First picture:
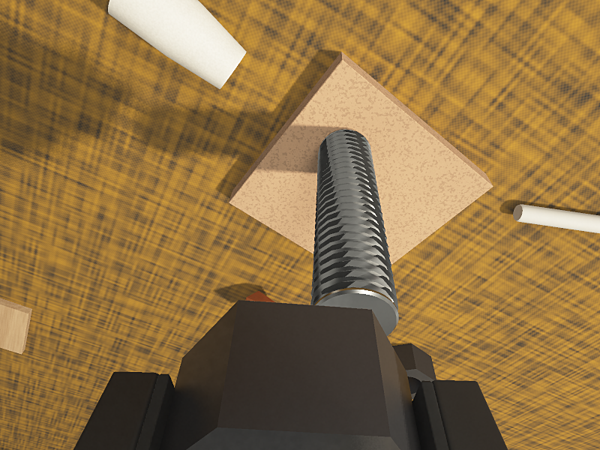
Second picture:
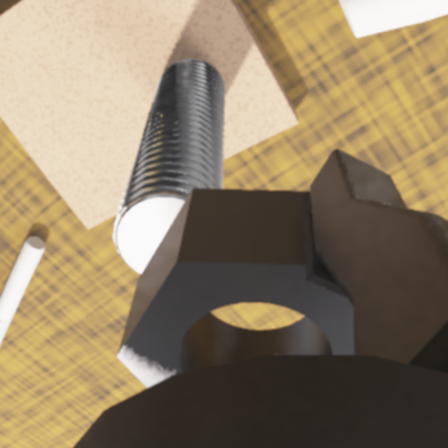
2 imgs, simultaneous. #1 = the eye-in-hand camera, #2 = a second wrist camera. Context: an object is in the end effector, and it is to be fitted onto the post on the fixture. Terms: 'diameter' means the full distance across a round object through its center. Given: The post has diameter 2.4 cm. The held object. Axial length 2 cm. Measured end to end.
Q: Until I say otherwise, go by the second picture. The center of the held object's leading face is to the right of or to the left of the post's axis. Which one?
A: Right

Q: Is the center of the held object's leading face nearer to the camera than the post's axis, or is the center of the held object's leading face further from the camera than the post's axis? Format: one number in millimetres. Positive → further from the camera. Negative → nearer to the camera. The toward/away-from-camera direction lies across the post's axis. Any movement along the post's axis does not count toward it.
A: -8

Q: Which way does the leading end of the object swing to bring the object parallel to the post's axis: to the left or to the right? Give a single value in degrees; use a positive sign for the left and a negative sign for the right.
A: 4
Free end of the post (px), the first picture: (354, 321)
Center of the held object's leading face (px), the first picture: (296, 363)
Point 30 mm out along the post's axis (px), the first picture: (361, 439)
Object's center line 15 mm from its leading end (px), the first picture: (293, 445)
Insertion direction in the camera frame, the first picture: [0.06, -0.62, 0.78]
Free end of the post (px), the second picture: (166, 241)
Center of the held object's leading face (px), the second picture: (259, 280)
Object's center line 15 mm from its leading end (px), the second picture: (256, 337)
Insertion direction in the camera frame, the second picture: [-0.06, -0.63, 0.78]
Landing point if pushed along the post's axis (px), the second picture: (255, 214)
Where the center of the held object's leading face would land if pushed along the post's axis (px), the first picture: (302, 280)
